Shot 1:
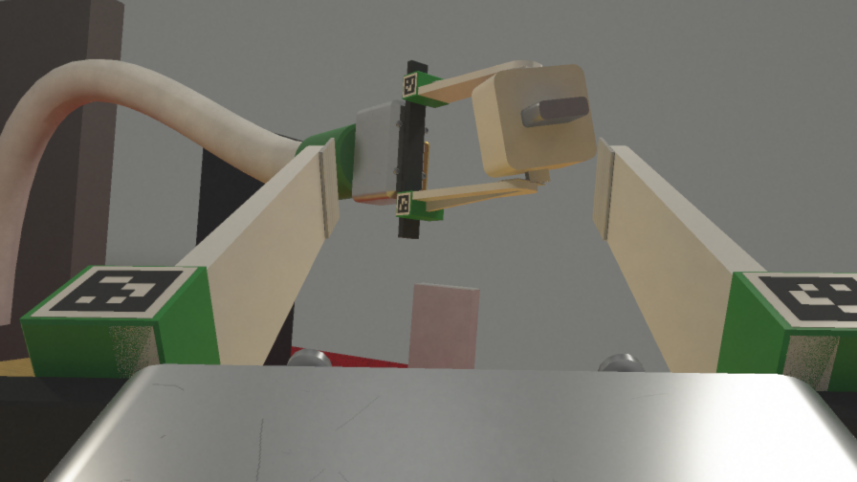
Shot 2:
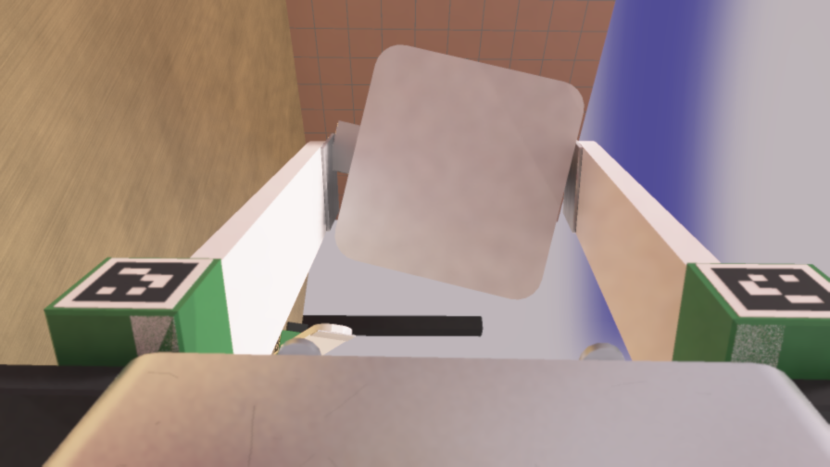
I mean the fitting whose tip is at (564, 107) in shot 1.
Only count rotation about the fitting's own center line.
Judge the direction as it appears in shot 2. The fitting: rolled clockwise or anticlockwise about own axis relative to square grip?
clockwise

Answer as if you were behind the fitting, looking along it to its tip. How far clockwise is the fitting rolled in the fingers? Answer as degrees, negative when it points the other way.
13.3
